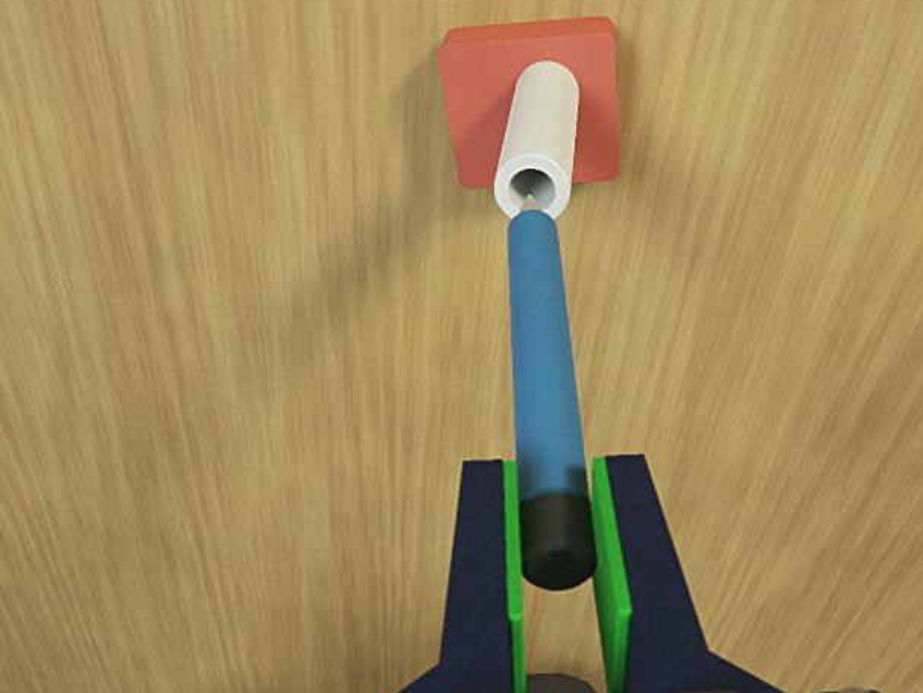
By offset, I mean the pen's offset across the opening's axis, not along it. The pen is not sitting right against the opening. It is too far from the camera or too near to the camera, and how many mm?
Too near to the camera, by 7 mm.
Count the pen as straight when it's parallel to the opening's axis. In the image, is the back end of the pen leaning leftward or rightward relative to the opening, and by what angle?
Rightward, 6.3°
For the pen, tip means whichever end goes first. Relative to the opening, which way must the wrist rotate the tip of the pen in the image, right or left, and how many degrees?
Right, 6.3 degrees
